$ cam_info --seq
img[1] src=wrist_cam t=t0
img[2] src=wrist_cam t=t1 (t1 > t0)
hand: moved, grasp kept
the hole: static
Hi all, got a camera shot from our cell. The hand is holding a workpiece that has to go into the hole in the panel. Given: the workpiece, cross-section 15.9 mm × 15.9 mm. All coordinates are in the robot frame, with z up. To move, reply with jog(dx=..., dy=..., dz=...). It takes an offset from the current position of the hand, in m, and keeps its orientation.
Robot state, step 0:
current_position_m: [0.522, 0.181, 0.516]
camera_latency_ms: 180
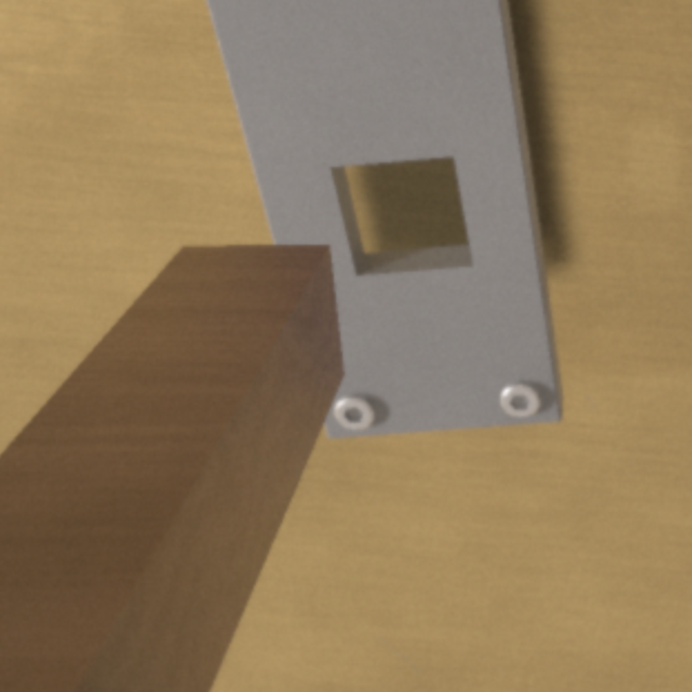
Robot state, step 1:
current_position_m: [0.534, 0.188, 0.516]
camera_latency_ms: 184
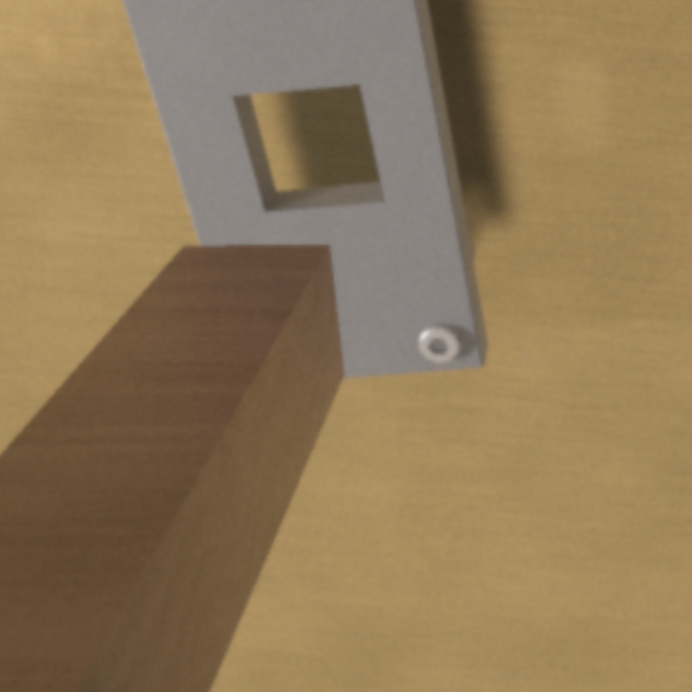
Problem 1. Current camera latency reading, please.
184 ms
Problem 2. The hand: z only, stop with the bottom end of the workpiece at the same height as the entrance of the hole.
jog(dx=0.000, dy=0.000, dz=-0.029)
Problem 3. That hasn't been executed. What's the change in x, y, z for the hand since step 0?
[0.012, 0.007, 0.000]
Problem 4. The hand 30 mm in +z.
jog(dx=0.000, dy=0.000, dz=0.030)
